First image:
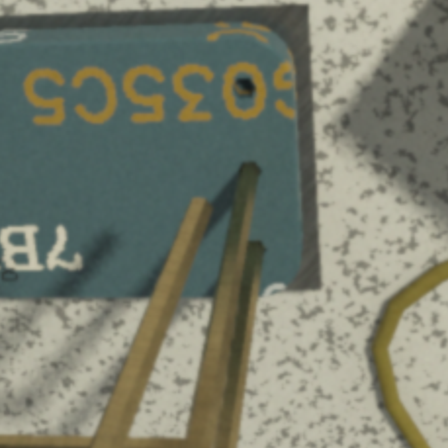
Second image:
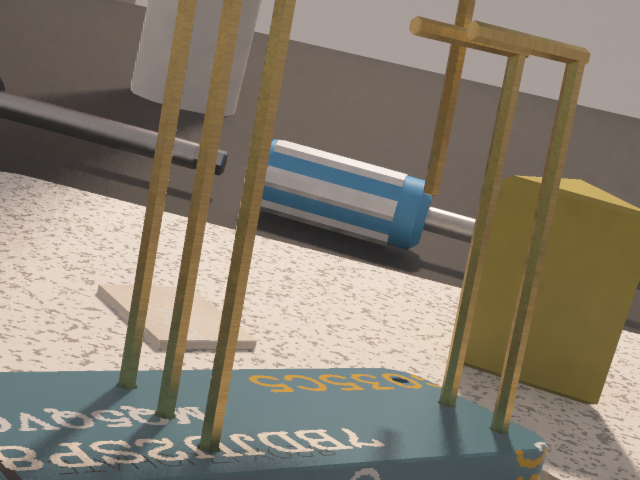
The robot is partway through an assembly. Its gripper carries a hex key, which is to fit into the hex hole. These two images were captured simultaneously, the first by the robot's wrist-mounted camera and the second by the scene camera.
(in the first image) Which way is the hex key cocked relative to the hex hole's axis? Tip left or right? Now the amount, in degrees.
4 degrees right
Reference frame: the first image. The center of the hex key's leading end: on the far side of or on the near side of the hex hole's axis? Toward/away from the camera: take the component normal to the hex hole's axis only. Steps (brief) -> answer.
The first image: tip at (200, 206), hex hole at (243, 88)
The second image: tip at (430, 193), hex hole at (400, 380)
Let g be the gap along the axis, d the offset away from the first image's camera, and s the offset to the right in the first image
s ≈ -1.8 mm
In the first image it looks 15.2 mm out along the axis: 0.37 g + 0.93 d + 0.01 s = 15.2
In the second image it looks 36.1 mm out along the axis: 0.97 g - 0.22 d + 0.11 s = 36.1
Solving: g = 37.7 mm, d = 1.4 mm
So: far side
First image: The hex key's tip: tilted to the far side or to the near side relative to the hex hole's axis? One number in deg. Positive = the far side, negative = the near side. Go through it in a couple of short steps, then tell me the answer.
If it were straight, the hex key would be seen about 28° from end-on
It's seen about 36° from end-on
Its rear end leans 36 - 28 = 8° to the far side, so its tip points to the near side
So: -8
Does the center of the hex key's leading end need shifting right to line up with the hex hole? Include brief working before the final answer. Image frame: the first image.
Tip at (200, 206), hex hole at (243, 88)
Gap along the axis ≈ 37.8 mm
Pushed straight in, it lands at (230, 93)
Its miss has a component of 12.0 px left
Scale that way ≈ 6.52 px/mm
Offset = 12.0 / 6.52 = 1.8 mm
So: yes
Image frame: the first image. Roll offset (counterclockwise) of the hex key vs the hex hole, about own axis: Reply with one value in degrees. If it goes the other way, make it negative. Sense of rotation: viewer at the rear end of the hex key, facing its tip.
-2
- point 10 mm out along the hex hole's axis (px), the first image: (238, 113)
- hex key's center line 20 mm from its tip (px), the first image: (160, 310)
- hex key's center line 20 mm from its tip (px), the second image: (450, 91)
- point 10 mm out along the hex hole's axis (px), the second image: (409, 331)
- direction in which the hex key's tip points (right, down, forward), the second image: [-0.15, 0.95, 0.28]
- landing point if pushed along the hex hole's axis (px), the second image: (394, 381)
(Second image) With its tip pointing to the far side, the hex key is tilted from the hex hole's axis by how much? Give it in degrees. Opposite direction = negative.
9
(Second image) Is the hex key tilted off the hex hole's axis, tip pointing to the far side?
yes
